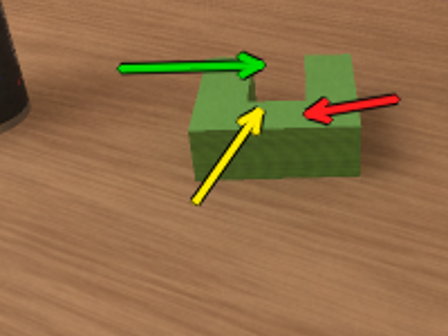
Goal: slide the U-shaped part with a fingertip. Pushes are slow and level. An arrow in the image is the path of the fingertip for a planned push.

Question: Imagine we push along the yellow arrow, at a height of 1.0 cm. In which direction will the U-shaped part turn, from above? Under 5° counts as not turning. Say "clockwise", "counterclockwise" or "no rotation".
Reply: clockwise
